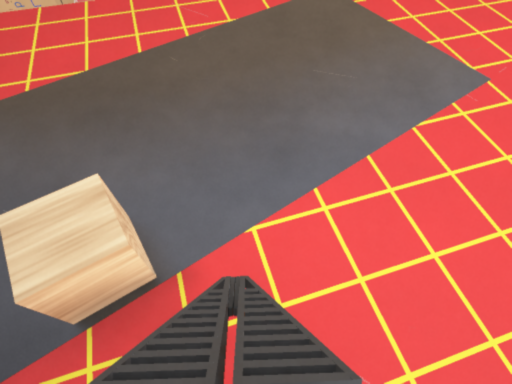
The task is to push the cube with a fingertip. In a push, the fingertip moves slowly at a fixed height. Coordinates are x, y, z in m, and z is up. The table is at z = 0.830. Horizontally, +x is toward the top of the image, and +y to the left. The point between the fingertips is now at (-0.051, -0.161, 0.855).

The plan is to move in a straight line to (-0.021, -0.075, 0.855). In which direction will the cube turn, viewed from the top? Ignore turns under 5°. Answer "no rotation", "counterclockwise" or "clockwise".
counterclockwise
